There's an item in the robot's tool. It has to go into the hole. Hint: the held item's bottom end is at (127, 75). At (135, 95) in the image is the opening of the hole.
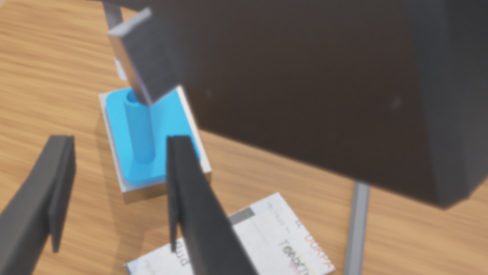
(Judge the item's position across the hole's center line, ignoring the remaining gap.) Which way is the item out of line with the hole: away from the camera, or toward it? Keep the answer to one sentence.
It is out of line away from the camera.

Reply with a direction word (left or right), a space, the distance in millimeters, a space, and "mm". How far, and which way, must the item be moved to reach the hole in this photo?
right 2.1 mm

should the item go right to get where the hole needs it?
yes

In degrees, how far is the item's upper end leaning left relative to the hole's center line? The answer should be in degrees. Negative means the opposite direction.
+3

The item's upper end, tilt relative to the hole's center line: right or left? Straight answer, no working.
Left

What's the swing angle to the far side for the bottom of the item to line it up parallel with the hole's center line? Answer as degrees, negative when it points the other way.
+3
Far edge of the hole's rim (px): (134, 89)
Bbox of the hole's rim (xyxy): [126, 89, 144, 102]
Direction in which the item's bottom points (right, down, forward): [0.15, 0.62, 0.77]
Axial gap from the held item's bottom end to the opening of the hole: 10.6 mm
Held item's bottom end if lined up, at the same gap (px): (132, 80)
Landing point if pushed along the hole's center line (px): (130, 90)
